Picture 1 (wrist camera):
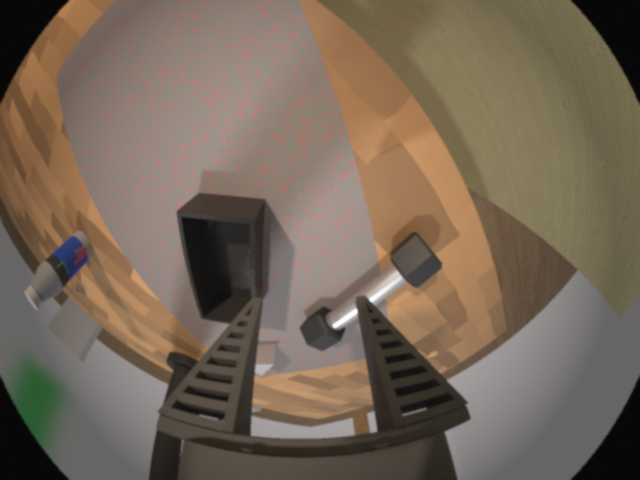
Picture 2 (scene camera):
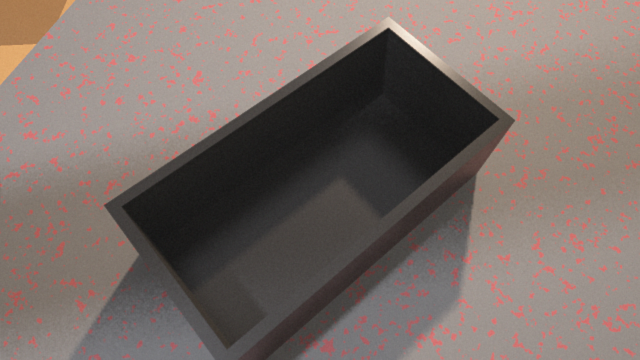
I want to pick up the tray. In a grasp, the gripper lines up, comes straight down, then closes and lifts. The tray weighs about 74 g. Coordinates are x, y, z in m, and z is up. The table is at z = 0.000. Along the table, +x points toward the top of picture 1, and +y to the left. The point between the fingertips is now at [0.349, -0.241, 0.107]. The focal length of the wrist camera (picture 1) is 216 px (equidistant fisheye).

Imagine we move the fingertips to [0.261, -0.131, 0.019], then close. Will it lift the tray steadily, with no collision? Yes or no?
Yes

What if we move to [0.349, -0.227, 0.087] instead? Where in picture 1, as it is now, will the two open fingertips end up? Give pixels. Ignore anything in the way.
[243, 274] and [323, 274]

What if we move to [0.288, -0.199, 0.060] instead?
[234, 309] and [286, 310]

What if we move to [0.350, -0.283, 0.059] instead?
[338, 243] and [401, 242]

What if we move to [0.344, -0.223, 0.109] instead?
[228, 309] and [317, 310]
